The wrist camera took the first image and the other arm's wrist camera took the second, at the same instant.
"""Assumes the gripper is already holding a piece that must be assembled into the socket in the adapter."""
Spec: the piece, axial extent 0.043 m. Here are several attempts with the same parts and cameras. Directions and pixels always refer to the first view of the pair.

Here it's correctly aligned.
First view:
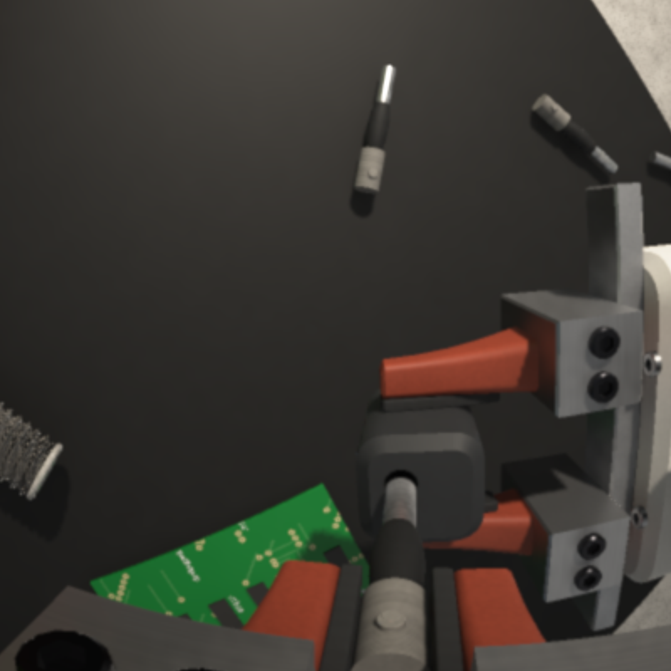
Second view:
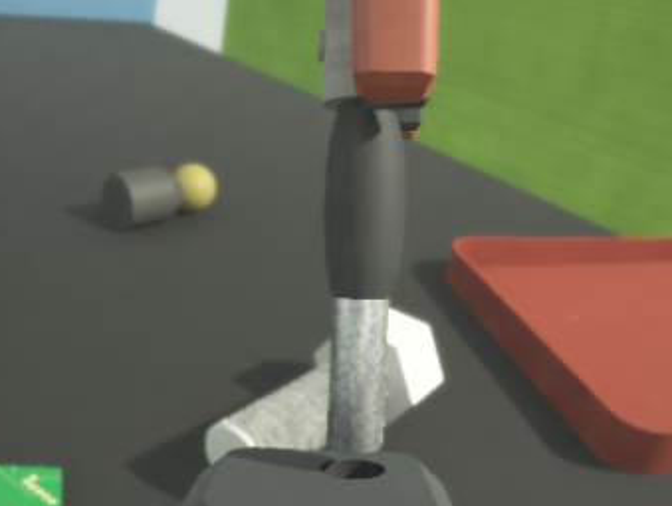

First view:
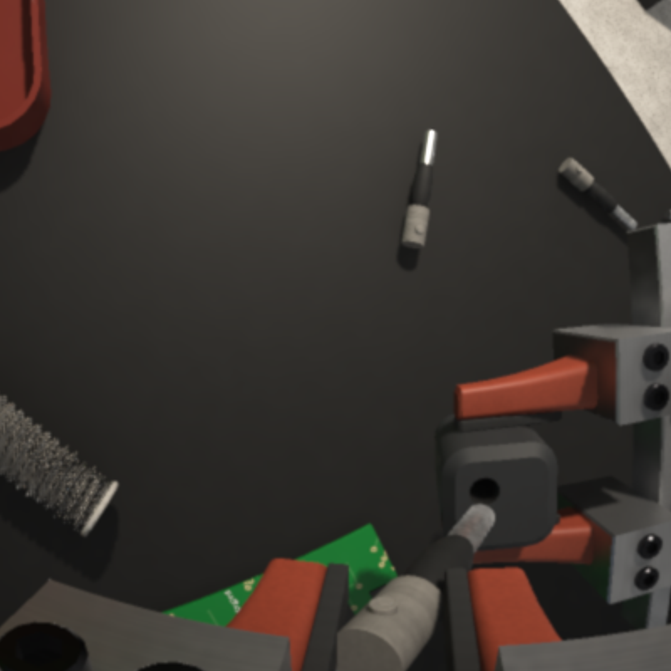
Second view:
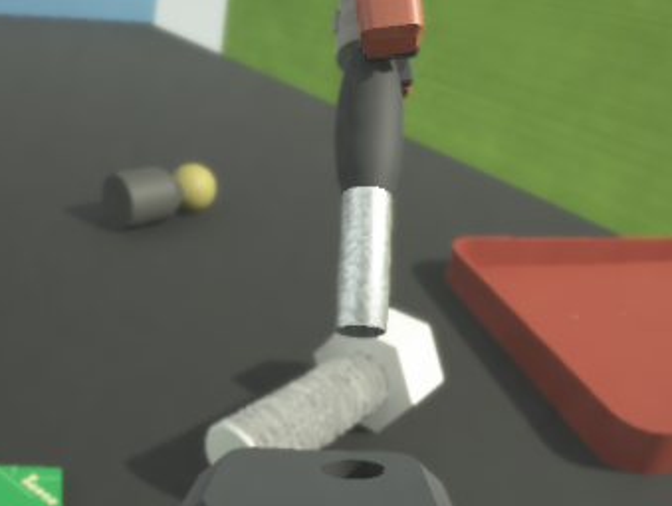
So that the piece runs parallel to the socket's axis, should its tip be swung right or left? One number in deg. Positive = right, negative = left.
-20

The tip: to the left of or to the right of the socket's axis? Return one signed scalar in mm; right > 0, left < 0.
-2.0

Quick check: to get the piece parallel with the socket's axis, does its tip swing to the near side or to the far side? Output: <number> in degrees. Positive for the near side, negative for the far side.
8

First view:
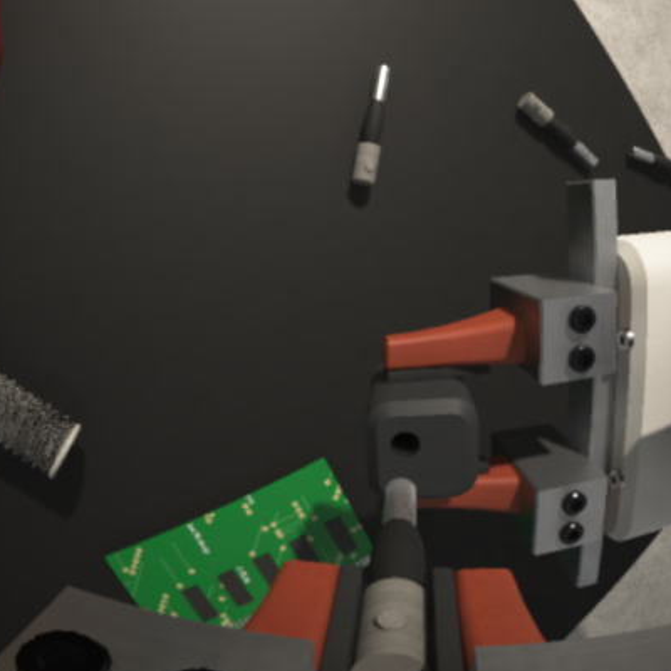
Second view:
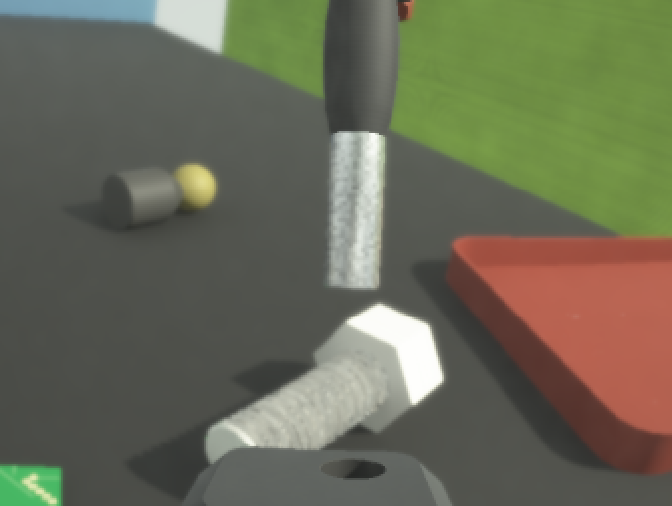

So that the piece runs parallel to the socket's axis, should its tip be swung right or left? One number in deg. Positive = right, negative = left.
-2

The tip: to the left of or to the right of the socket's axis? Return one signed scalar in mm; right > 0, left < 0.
-1.1

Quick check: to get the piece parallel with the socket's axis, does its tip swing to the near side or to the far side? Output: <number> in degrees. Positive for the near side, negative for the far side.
1

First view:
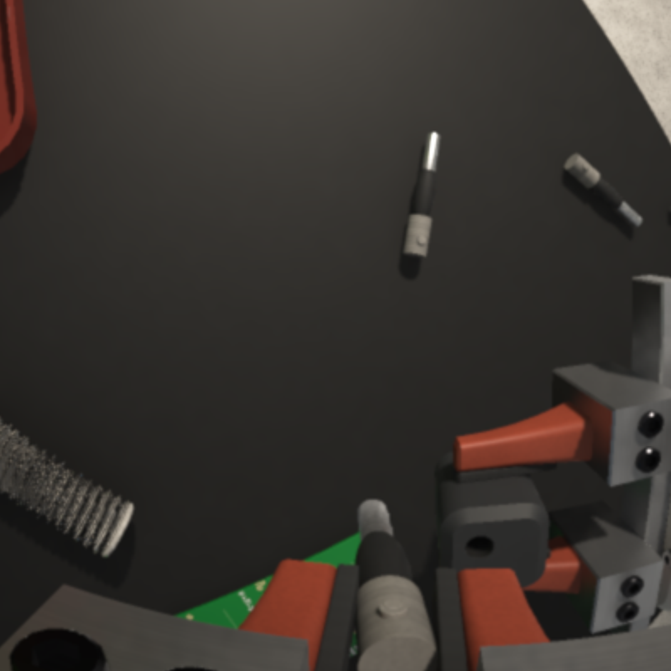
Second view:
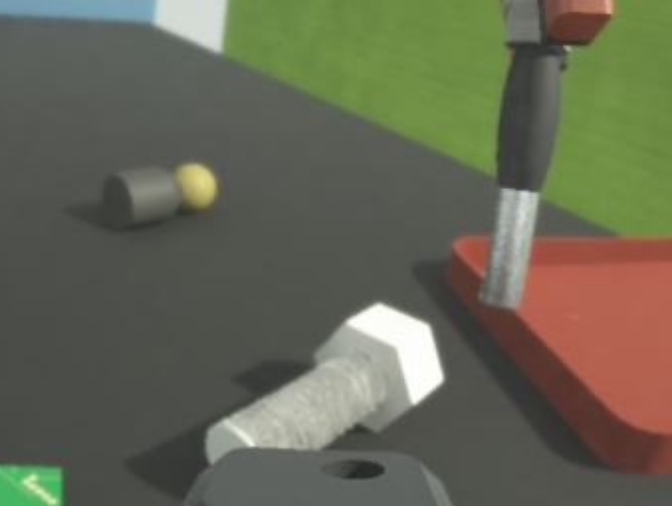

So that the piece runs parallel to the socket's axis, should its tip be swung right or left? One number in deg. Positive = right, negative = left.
8

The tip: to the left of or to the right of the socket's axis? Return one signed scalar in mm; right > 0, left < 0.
-18.7

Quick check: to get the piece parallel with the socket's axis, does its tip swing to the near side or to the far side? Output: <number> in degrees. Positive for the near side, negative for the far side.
7

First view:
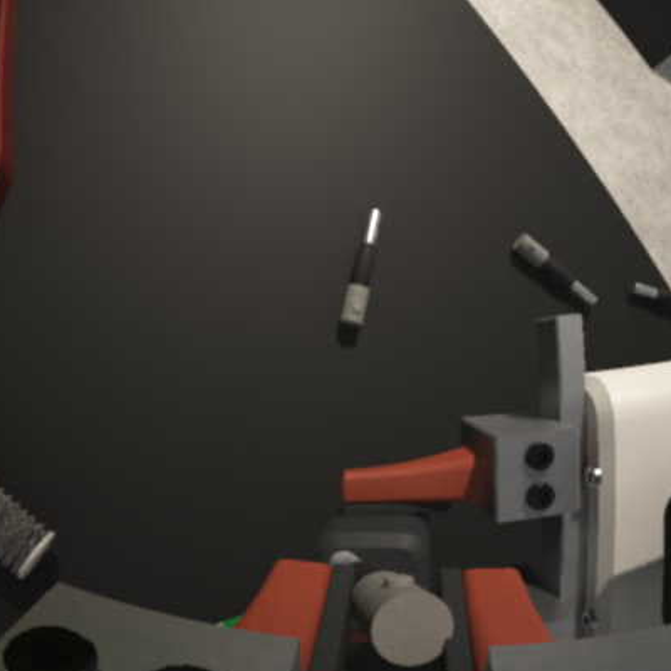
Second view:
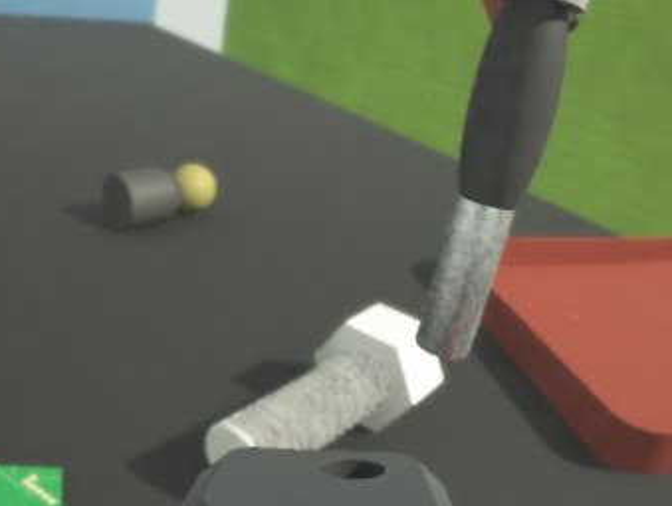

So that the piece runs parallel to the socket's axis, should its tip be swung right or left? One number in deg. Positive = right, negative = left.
12

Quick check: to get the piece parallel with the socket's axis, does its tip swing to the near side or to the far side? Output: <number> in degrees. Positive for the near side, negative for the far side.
17
